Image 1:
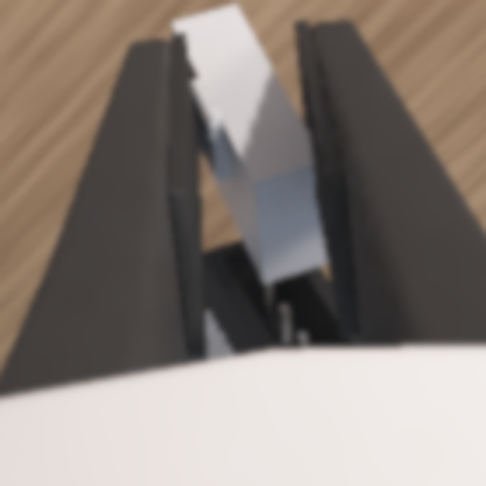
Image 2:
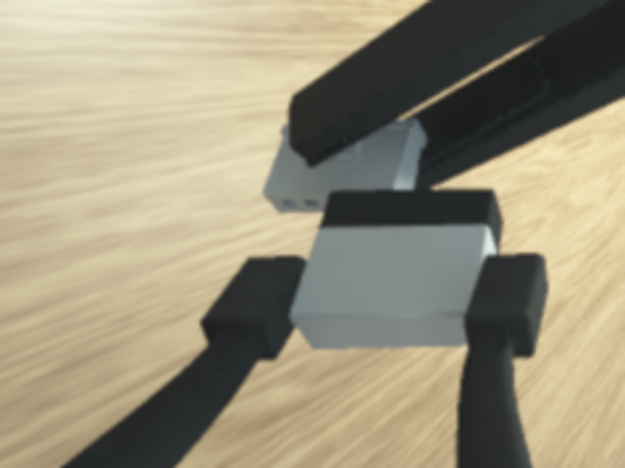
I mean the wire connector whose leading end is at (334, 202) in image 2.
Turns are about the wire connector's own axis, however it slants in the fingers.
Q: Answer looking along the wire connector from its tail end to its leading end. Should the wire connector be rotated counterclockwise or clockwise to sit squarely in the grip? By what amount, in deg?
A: 15.5 degrees clockwise

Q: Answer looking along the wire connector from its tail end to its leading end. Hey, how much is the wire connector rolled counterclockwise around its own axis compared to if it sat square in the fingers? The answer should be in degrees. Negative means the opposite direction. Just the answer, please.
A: +15.5

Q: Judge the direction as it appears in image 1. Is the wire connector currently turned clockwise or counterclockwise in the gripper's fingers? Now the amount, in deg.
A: 15.5 degrees counterclockwise

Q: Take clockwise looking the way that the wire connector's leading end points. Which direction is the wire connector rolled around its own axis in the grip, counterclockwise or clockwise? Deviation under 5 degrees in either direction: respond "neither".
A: Counterclockwise
